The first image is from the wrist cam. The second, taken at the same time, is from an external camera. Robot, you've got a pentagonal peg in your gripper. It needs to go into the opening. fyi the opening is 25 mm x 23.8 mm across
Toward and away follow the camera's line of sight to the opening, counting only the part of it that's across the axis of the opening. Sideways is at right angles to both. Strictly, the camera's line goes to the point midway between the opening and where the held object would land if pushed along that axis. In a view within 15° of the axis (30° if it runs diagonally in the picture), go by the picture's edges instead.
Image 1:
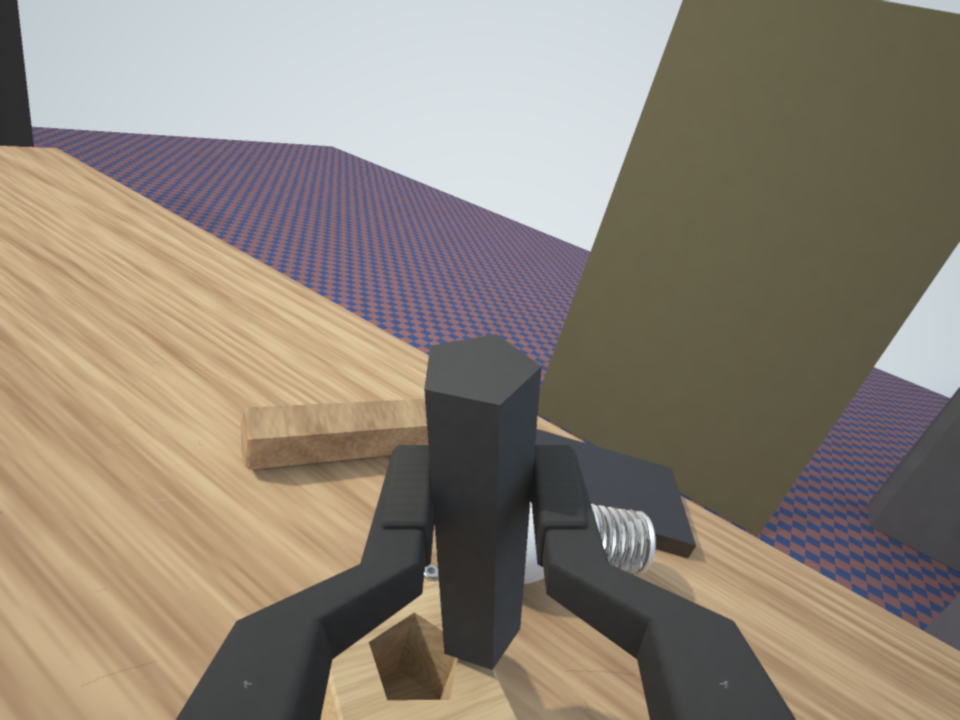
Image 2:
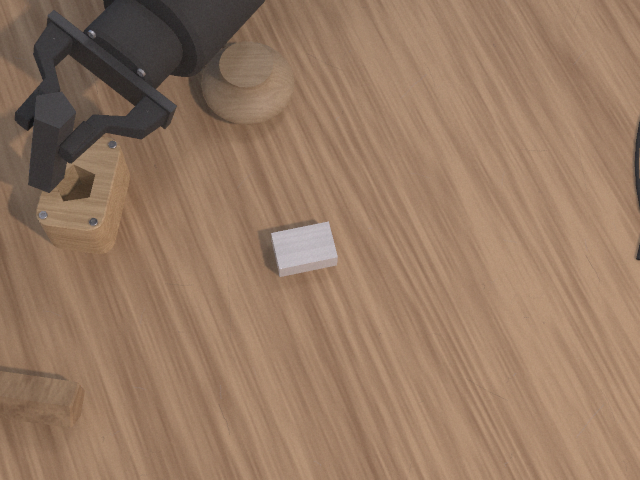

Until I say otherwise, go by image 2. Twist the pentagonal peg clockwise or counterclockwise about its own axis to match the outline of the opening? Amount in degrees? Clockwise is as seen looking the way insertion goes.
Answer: 26° counterclockwise
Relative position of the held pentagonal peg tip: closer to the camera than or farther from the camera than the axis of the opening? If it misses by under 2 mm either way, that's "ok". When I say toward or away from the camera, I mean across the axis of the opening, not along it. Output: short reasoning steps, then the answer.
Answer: Image 2: lower end at (44, 176), opening at (74, 183)
Image 1: lower end at (479, 629), opening at (416, 657)
Let g be the gap along the axis, d the offset away from image 2's camera, and s the offset to the right in image 2
s ≈ -13.8 mm
In image 2 it looks 11.0 mm out along the axis: 0.48 g + 0.88 d + 0.02 s = 11.0
In image 1 it looks 11.4 mm out along the axis: 0.56 g - 0.21 d - 0.8 s = 11.4
Solving: g = 4.5 mm, d = 10.3 mm
So: Farther
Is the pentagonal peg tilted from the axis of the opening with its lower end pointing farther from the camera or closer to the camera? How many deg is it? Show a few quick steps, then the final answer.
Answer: Lower end at (44, 176)
50 mm back along its center line: (49, 140)
If it were straight, that would be at (23, 135)
The difference has a component of 13.5 px closer to the camera
At about 1.59 px/mm, that's 13.5 / 1.59 = 8.5 mm
Its back end leans asin(8.5 / 50) = 10° that way, so its lower end points farther from the camera
So: 10° farther
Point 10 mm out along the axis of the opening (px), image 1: (424, 633)
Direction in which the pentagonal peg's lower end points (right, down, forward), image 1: [0.00, 0.82, 0.58]
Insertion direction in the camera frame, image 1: [-0.25, 0.86, 0.45]
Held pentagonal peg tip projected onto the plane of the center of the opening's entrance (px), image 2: (46, 179)
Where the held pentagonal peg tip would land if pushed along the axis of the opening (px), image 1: (474, 639)
